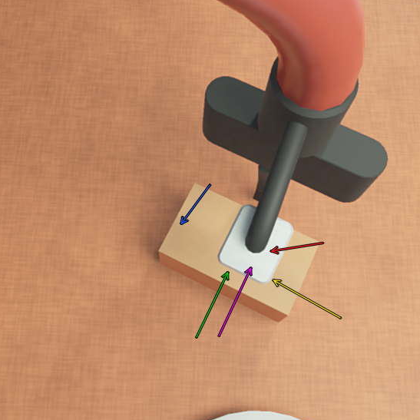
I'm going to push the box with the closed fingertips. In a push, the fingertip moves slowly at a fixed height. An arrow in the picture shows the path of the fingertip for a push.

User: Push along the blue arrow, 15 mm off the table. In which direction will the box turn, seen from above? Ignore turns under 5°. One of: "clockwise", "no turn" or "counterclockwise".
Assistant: counterclockwise
